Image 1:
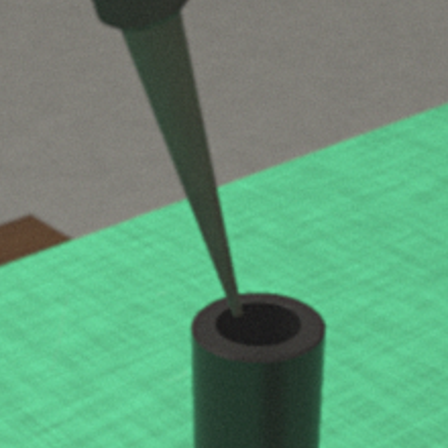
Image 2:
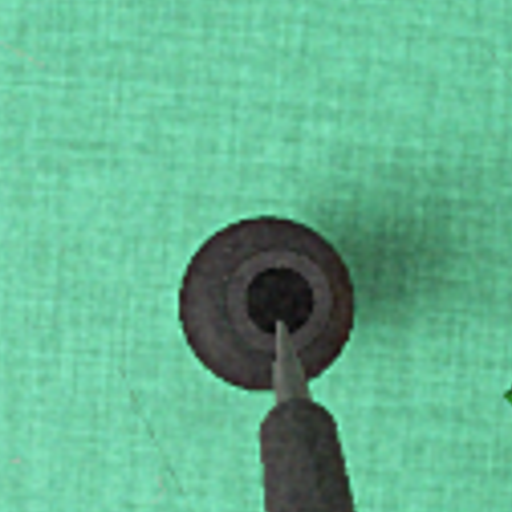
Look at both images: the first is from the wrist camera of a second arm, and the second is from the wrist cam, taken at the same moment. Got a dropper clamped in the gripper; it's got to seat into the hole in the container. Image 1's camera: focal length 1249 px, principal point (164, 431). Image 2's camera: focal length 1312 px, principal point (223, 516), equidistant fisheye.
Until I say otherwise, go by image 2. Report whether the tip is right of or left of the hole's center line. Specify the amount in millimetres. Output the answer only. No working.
right, 0.1 mm
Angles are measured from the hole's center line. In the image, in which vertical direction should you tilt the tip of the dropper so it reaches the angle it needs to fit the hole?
Down
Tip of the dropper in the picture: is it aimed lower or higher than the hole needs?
higher
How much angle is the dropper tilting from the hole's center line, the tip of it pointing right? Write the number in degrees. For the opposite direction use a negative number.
0
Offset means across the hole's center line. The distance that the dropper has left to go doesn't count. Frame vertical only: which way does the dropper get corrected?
Toward the top
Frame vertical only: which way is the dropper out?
Toward the bottom
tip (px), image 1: (237, 313)
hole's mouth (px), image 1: (258, 323)
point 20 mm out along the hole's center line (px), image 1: (260, 184)
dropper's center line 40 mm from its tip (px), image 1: (158, 46)
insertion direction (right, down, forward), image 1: [0.03, 0.81, 0.58]
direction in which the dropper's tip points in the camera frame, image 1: [0.25, 0.64, 0.72]
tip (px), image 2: (281, 325)
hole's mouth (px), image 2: (279, 301)
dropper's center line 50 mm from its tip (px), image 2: (300, 448)
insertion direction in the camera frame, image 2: [0.00, -0.15, 0.99]
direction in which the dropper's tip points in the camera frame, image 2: [-0.01, -0.45, 0.89]
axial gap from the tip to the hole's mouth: 3.3 mm
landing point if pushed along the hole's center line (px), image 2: (280, 325)
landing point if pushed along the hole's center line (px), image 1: (237, 335)
